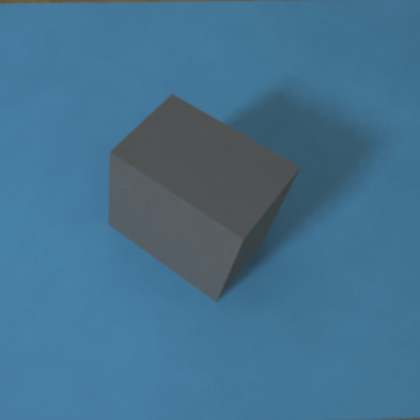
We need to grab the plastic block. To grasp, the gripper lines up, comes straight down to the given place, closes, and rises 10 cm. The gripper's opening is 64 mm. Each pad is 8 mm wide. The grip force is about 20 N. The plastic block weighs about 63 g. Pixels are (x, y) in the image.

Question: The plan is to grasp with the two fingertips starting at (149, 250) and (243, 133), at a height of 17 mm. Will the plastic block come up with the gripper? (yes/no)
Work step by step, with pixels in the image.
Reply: Way in: clear.
The fingers overlap it by 27 mm from their tips.
Width at the pads: 32 mm
Once gripped, the pads press on it head-on.
Weight: about 63 g
Center of mass: (194, 198), 2 mm horizontally from the middle of where it's gripped
The pads can hold that.
Answer: yes
